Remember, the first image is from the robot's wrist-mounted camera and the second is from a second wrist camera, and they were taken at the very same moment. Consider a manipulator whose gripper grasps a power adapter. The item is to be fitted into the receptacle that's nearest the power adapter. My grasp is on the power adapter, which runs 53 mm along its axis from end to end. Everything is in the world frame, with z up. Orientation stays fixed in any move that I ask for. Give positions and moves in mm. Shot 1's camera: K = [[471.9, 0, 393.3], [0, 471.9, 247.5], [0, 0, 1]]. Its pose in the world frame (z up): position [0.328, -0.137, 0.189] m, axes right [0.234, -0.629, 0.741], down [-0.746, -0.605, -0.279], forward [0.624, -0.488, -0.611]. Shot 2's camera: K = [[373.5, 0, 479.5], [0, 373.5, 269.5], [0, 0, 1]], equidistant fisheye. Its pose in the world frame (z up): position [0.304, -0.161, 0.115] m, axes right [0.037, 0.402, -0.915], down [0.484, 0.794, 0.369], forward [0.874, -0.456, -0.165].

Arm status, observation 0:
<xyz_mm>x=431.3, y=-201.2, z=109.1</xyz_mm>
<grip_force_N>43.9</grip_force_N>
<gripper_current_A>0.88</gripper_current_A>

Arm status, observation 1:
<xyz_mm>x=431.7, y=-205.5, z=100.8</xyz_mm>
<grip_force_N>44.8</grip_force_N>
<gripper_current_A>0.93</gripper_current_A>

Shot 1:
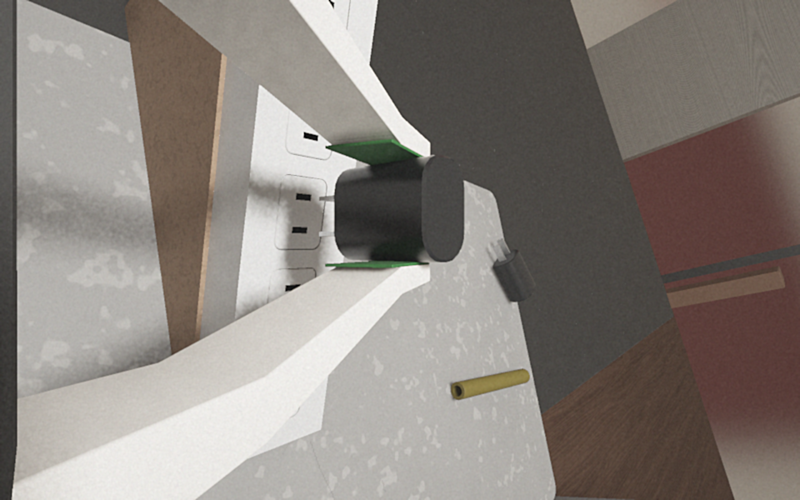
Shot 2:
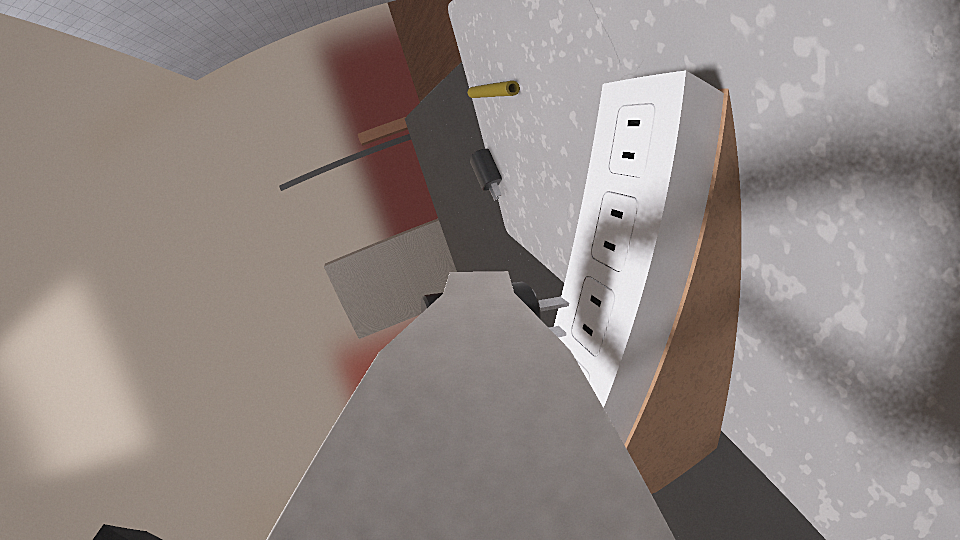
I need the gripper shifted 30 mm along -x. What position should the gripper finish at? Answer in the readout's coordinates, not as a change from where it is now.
x=401.7, y=-205.5, z=100.8

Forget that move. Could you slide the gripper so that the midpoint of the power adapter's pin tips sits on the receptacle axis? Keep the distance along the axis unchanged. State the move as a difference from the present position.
x=-0.9, y=0.1, z=-0.3

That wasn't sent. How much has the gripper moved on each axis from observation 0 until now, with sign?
x=0.4, y=-4.3, z=-8.3

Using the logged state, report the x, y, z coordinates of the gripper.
x=431.7, y=-205.5, z=100.8
